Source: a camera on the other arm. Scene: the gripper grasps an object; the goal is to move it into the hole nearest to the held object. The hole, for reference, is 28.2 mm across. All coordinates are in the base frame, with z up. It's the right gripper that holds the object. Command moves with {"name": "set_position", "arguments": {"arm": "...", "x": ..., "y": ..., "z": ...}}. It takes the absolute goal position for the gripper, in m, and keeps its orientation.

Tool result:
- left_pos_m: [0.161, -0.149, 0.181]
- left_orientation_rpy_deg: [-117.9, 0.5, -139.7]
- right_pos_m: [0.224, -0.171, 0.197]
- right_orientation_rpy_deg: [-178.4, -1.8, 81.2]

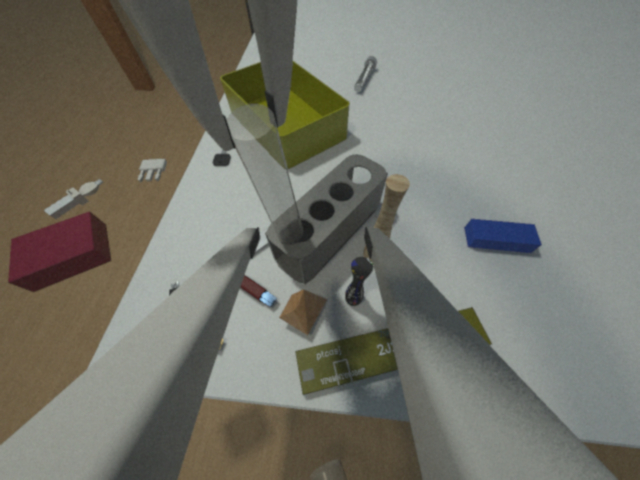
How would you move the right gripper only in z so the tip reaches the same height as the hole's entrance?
{"name": "set_position", "arguments": {"arm": "right", "x": 0.224, "y": -0.171, "z": 0.193}}

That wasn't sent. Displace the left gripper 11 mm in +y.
{"name": "set_position", "arguments": {"arm": "left", "x": 0.161, "y": -0.138, "z": 0.181}}
